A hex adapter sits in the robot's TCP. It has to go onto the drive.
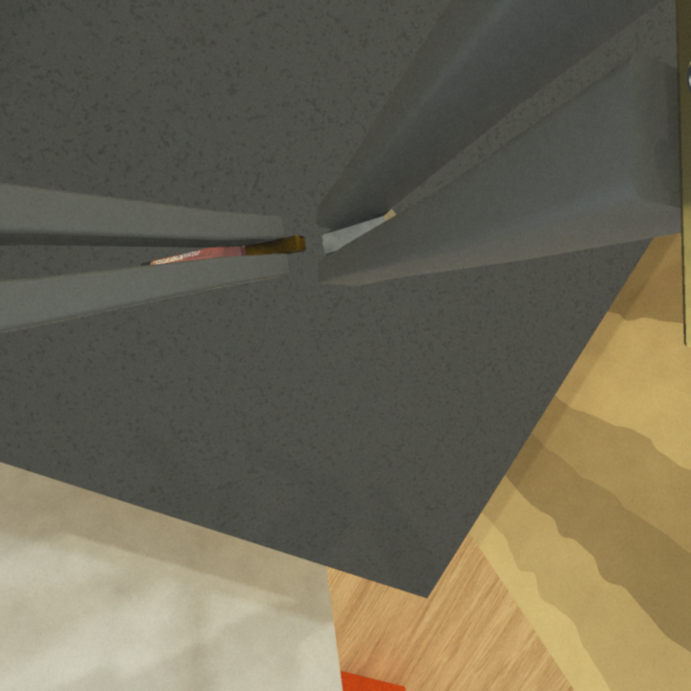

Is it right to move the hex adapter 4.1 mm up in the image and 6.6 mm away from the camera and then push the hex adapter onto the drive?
Not yet. That move goes the wrong way. Tilt the hex adapter's tail end 4 degrees down in the image and 7 degrees away from the camera, pivoting on its leading end. Twist it 36 degrees counterclockwise, as seen from its tail end. Move the hex adapter 4.1 mm up in the image and 6.6 mm toward the camera. Then push it straight on.
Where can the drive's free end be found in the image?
(302, 242)
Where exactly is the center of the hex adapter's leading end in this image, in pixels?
(332, 246)
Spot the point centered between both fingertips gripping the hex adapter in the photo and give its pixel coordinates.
(340, 246)
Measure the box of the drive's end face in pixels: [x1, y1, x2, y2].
[298, 236, 306, 249]
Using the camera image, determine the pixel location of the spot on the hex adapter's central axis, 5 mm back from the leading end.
(341, 244)
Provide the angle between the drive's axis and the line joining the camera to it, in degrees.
57 degrees
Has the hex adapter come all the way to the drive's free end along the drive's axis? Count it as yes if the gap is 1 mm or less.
no
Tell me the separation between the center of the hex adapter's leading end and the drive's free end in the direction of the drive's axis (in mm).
10.4 mm
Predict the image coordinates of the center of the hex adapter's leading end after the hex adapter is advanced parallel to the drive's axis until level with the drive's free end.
(312, 250)
